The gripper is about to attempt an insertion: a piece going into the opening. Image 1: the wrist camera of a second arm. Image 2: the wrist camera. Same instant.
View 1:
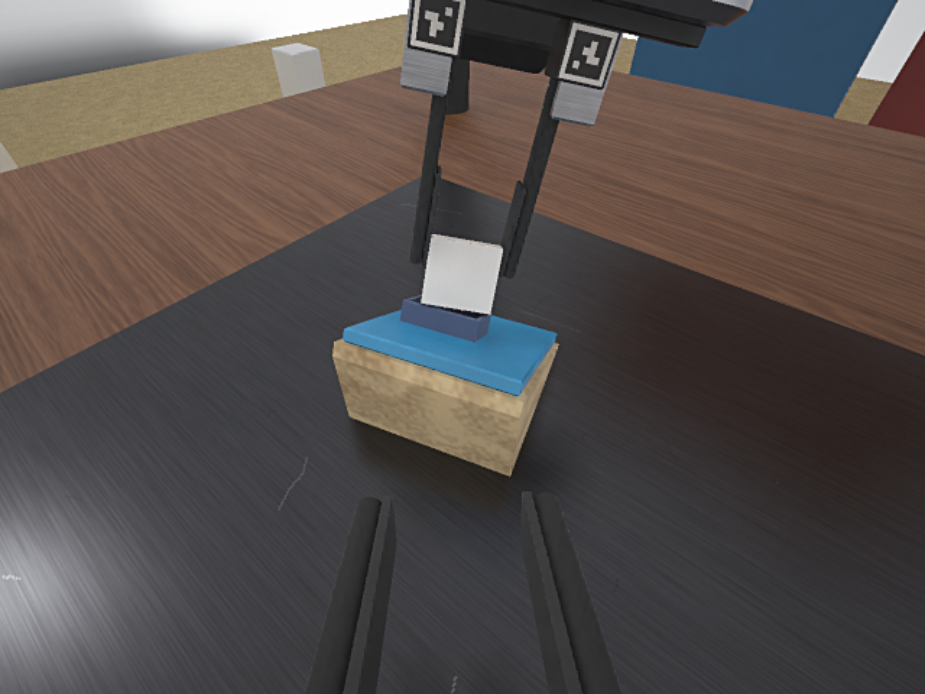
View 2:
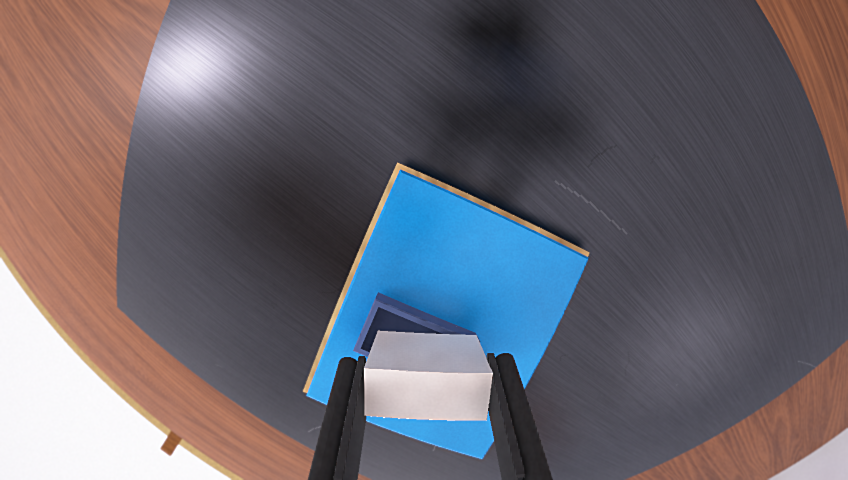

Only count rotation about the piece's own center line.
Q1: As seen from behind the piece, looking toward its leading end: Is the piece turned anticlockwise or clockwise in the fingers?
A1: clockwise
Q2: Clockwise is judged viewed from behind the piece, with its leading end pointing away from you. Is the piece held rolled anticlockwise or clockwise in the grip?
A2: clockwise
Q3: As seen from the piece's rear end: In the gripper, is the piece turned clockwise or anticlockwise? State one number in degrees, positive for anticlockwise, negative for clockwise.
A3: -4
